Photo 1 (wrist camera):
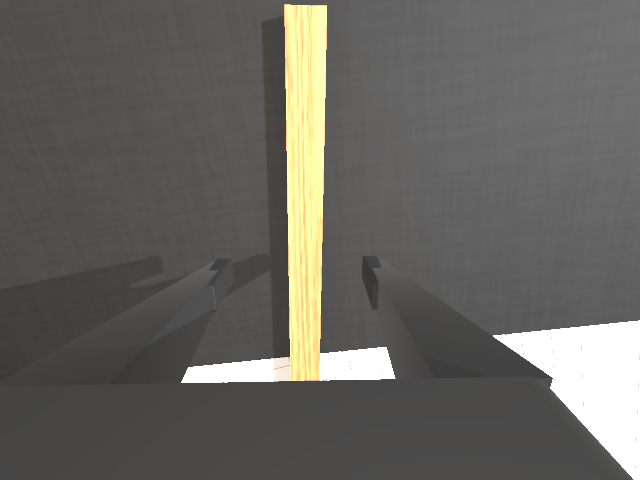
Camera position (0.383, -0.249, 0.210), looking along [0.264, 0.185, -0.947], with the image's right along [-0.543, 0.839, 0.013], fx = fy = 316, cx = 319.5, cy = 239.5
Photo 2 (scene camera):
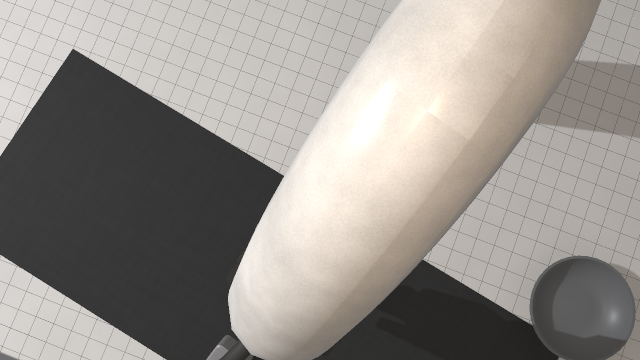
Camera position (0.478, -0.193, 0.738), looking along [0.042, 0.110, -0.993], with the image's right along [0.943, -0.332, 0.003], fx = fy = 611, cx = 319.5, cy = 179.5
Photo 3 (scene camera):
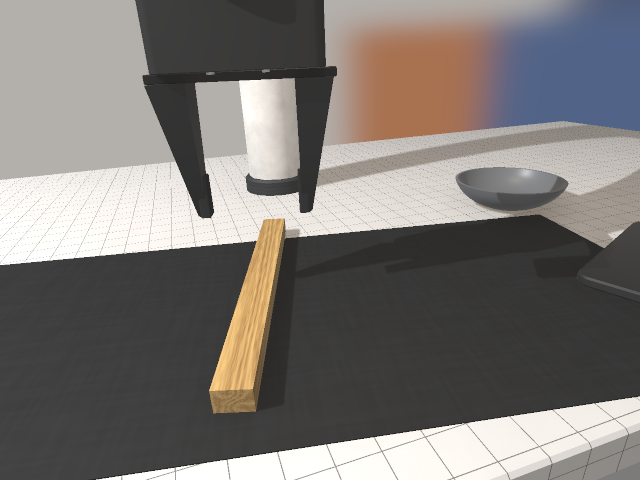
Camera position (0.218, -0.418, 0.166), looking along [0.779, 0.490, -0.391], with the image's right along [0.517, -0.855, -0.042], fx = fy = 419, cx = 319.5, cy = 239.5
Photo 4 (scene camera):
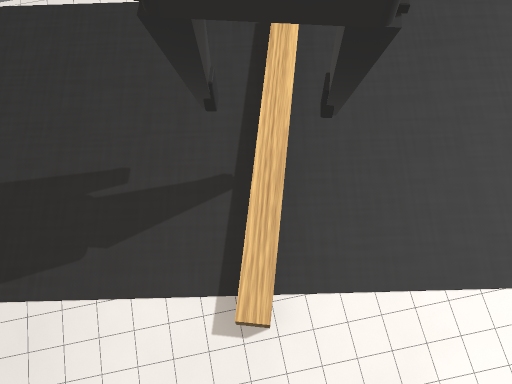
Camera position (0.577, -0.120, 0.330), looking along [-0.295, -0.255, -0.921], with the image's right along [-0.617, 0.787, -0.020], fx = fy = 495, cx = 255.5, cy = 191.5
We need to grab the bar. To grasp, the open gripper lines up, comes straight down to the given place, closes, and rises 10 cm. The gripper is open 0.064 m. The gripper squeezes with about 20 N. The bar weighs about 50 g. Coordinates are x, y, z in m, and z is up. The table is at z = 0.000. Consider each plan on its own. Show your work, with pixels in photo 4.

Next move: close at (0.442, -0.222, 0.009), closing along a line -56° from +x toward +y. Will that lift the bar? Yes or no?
Open fingertips: (225, 146) and (312, 152)
Their height above the table: 0.009 m
Way in: clear.
The fingers overlap it by 0.006 m from their tips.
Width at the pads: 0.022 m
Once gripped, the pads press on it head-on.
Weight: about 50 g
Center of mass: (271, 149), 0.001 m horizontally from the middle of where it's gripped
The pads can hold that.
Answer: Yes

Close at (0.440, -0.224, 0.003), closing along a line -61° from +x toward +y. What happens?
Open fingertips: (226, 144) and (311, 155)
Their height above the table: 0.003 m
Way in: clear.
The fingers overlap it by 0.012 m from their tips.
Width at the pads: 0.022 m
Once gripped, the pads press on it head-on.
Weight: about 50 g
Center of mass: (271, 149), 0.001 m horizontally from the middle of where it's gripped
The pads can hold that.
Answer: It's held firmly, and lifts cleanly.

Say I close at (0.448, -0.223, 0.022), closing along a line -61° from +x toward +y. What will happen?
Open fingertips: (218, 140) and (308, 153)
Their height above the table: 0.022 m
Way in: clear.
Between the pads: nothing. They close 0.007 m short of it.
Answer: The fingers miss it, and close on air.
